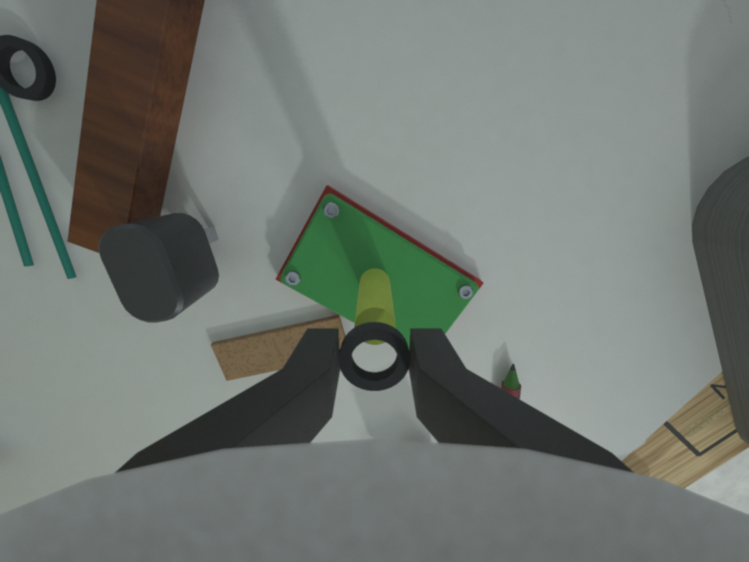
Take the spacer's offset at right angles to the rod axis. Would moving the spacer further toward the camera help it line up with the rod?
Yes
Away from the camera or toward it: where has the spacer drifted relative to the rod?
Away from it
